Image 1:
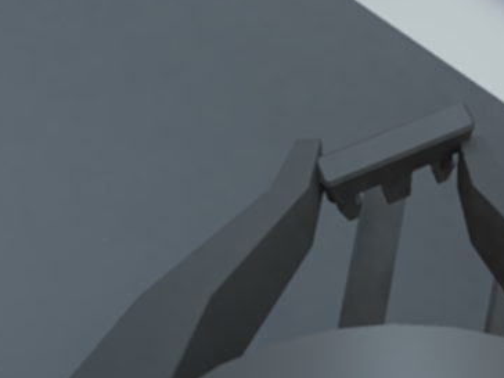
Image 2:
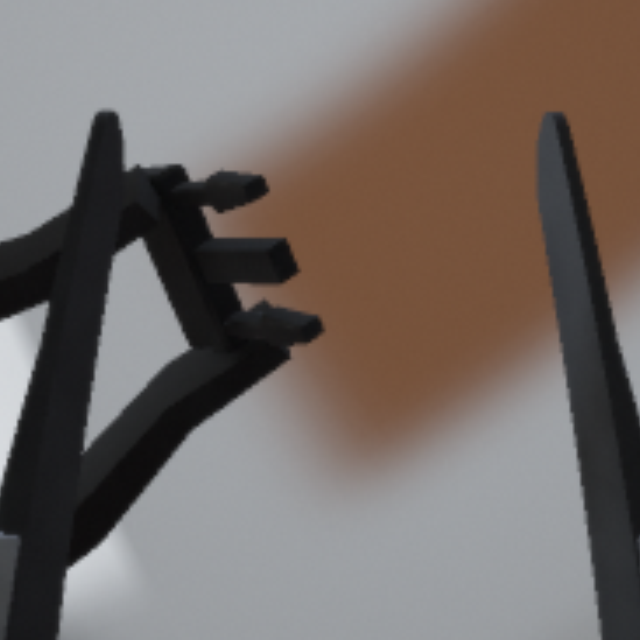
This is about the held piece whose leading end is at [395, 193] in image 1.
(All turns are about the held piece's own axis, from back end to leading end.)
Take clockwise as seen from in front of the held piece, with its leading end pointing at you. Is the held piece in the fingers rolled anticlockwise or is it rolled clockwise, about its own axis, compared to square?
clockwise
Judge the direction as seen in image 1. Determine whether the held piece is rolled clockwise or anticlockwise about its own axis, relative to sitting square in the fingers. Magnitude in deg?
anticlockwise, 23 deg
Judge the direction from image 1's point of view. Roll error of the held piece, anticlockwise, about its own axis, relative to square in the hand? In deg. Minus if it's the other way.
23
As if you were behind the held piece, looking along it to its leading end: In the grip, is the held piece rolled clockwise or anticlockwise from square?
anticlockwise
